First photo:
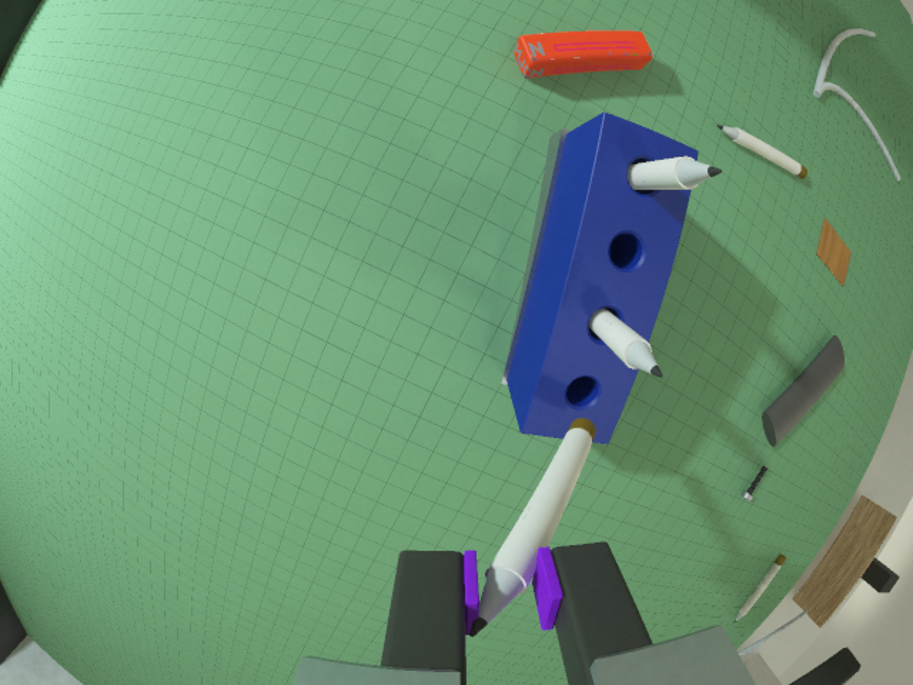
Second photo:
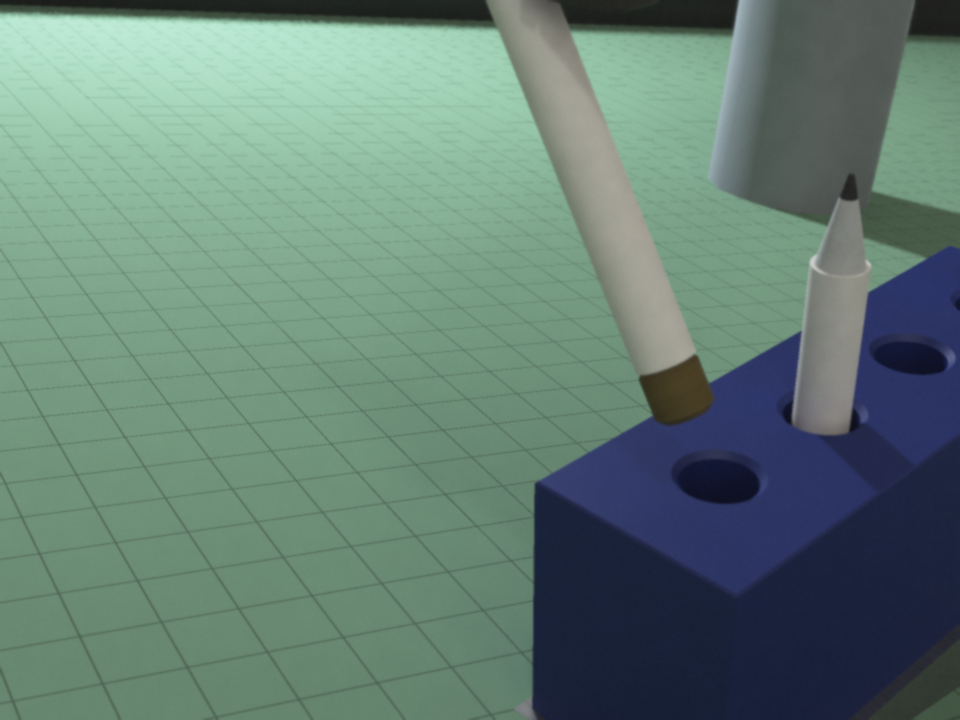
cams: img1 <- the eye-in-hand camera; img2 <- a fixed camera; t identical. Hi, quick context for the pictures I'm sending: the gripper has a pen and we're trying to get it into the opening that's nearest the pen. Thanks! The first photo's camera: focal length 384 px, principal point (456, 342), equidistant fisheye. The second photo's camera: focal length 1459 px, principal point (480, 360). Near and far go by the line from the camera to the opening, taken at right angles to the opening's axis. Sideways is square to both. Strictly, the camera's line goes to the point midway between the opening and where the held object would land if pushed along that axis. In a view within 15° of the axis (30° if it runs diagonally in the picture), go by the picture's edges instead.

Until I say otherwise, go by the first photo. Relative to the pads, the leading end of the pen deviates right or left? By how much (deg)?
29° right
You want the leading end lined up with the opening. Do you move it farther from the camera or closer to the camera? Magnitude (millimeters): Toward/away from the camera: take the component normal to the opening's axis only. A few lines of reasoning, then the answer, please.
The first photo: leading end at (583, 428), opening at (583, 393)
The second photo: leading end at (686, 415), opening at (719, 476)
Let g be the gap along the axis, d the offset away from the first photo's camera, and s the offset to the right in the first photo
s ≈ -6.2 mm
In the first photo it looks 10.7 mm out along the axis: 0.55 g + 0.83 d + 0.03 s = 10.7
In the second photo it looks 8.4 mm out along the axis: 0.83 g - 0.55 d + 0.09 s = 8.4
Solving: g = 13.5 mm, d = 4.1 mm
So: 4.1 mm closer
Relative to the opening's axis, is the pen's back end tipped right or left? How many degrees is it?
22° left
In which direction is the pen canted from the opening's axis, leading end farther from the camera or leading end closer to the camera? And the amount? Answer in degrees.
19° farther
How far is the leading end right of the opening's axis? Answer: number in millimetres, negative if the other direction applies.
-6.2
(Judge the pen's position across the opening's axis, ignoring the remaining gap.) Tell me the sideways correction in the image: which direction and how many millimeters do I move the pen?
Right, 6.2 mm
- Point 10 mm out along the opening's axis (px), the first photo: (591, 406)
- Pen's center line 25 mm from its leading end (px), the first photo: (565, 467)
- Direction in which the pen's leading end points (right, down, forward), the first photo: [0.49, -0.27, 0.83]
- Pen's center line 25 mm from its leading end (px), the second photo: (624, 257)
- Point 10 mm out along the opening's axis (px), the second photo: (724, 420)
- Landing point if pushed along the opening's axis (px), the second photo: (681, 491)
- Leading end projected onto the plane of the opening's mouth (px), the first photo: (573, 409)
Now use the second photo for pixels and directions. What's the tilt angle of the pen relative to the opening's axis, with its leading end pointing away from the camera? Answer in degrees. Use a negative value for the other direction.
-16
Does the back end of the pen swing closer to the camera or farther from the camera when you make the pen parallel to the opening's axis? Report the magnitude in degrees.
16° closer
